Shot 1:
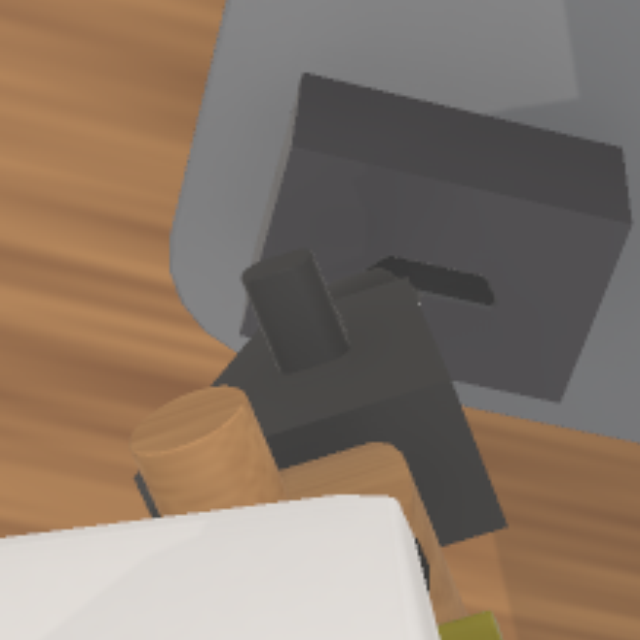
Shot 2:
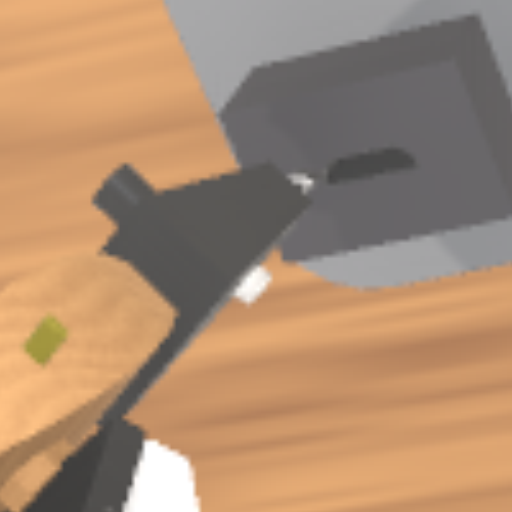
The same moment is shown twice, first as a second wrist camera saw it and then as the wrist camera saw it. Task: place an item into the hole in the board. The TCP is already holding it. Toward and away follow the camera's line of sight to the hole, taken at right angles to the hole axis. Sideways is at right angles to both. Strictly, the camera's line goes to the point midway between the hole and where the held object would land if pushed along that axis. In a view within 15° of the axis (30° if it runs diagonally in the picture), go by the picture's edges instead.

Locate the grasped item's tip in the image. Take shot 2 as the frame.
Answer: (306, 186)
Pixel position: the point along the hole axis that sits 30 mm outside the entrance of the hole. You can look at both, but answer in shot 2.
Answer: (244, 387)
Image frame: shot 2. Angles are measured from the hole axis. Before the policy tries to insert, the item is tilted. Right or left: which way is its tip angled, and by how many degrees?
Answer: Right, 13 degrees
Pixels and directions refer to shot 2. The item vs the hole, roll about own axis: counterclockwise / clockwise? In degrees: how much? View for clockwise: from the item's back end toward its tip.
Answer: Counterclockwise, 35°
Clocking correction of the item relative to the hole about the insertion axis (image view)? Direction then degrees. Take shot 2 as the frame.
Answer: CW 35 deg
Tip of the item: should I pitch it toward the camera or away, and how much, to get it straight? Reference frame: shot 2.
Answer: Toward, 6°
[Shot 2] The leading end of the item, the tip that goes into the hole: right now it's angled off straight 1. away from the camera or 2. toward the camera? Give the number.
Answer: 1
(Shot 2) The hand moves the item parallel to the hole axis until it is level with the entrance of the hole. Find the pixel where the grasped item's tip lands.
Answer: (314, 174)
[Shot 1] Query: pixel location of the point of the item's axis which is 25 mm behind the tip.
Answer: (326, 473)
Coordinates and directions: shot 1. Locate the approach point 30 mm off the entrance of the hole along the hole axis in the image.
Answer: (422, 631)
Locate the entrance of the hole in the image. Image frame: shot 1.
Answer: (432, 280)
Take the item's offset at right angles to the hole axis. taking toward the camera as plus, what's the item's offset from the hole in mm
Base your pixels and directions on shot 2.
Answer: -3 mm
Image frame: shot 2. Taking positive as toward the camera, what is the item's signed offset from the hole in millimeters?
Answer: -3 mm
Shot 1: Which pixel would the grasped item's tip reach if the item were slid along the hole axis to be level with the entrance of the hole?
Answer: (359, 261)
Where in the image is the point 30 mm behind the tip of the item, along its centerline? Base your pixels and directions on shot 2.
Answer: (106, 331)
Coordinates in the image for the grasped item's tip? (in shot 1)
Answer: (358, 280)
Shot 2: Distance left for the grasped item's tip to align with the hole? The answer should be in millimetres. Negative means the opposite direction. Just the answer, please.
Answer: -4
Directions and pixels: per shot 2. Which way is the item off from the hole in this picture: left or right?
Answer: left
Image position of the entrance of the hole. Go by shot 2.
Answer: (366, 165)
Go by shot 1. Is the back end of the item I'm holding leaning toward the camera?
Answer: Yes.
